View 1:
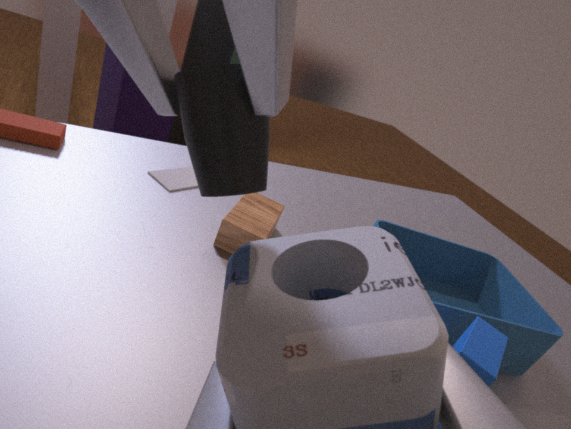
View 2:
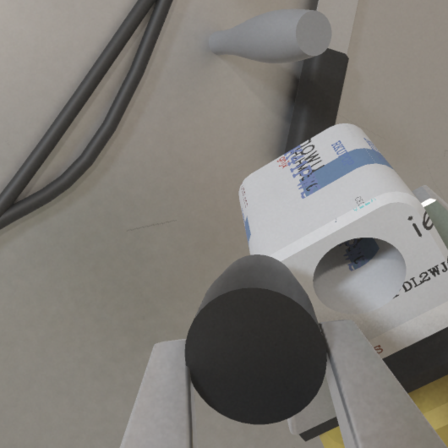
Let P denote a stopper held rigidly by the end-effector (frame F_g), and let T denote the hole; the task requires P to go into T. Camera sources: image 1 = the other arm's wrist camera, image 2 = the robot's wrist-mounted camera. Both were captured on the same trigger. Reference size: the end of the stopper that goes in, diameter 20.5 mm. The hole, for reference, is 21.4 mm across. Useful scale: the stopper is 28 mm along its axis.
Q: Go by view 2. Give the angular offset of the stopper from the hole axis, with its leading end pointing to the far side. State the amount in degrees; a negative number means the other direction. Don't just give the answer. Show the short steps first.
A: Leading end at (258, 293)
20 mm back along its center line: (255, 335)
If it were straight, that would be at (273, 369)
The difference has a component of 32.4 px to the near side
At about 4.57 px/mm, that's 32.4 / 4.57 = 7.1 mm
Its back end leans asin(7.1 / 20) = 21° that way, so its leading end points to the far side
Answer: 21
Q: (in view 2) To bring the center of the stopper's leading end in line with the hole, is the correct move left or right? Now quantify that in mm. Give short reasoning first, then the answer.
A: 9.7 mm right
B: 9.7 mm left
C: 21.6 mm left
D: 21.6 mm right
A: Leading end at (258, 293), hole at (359, 277)
Gap along the axis ≈ 12.0 mm
Pushed straight in, it lands at (251, 258)
Its miss has a component of 96.4 px left
Scale that way ≈ 4.46 px/mm
Offset = 96.4 / 4.46 = 21.6 mm
Answer: D
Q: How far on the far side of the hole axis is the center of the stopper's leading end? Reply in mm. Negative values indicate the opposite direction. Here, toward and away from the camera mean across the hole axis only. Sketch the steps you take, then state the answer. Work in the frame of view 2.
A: View 2: leading end at (258, 293), hole at (359, 277)
View 1: leading end at (234, 192), hole at (319, 266)
Let g be the gap along the axis, d the offset away from view 2's camera, and s the offset to the right in view 2
s ≈ -21.6 mm
In view 2 it looks -4.6 mm out along the axis: 0.65 g + 0.75 d + 0.09 s = -4.6
In view 1 it looks 20.0 mm out along the axis: 0.79 g - 0.6 d - 0.1 s = 20.0
Solving: g = 12.0 mm, d = -13.9 mm
Answer: -13.9
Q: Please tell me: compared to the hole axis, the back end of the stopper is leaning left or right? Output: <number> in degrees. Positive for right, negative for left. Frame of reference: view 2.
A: -2
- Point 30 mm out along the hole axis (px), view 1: (305, 136)
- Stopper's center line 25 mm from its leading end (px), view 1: (222, 87)
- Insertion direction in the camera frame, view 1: [0.12, 0.86, 0.49]
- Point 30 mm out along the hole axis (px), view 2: (409, 381)
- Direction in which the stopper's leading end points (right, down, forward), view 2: [0.12, -0.08, 0.99]
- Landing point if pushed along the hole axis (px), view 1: (242, 232)
